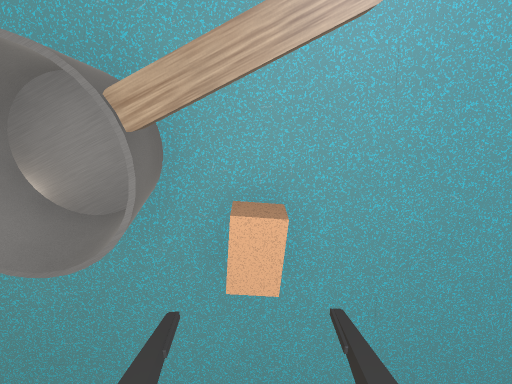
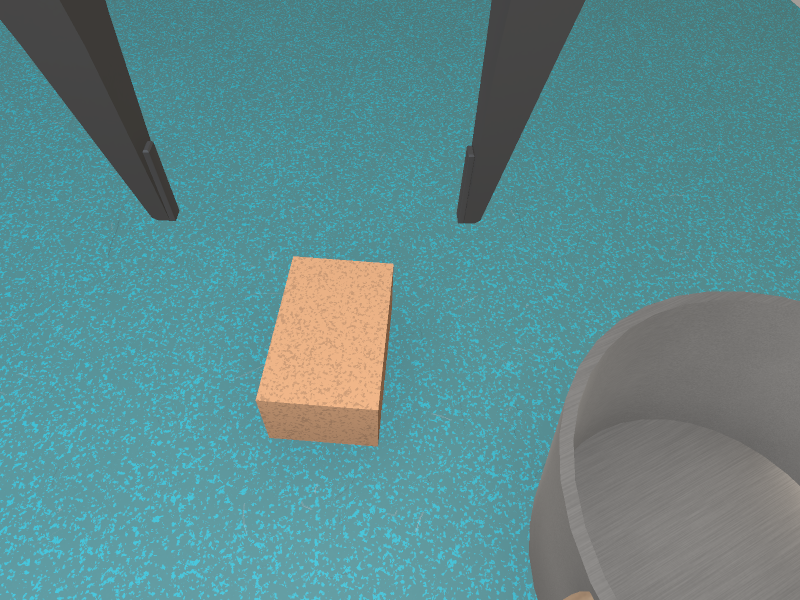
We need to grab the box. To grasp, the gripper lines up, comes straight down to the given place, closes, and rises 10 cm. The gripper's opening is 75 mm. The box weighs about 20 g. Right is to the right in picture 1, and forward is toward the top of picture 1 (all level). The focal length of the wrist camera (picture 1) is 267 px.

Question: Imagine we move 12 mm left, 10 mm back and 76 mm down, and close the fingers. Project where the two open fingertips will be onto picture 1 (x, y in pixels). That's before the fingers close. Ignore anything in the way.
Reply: (191, 251) and (286, 249)

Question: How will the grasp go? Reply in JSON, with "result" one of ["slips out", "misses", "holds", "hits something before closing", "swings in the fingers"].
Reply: {"result": "holds"}

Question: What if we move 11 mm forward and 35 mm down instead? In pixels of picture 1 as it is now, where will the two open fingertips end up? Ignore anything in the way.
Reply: (192, 256) and (315, 254)
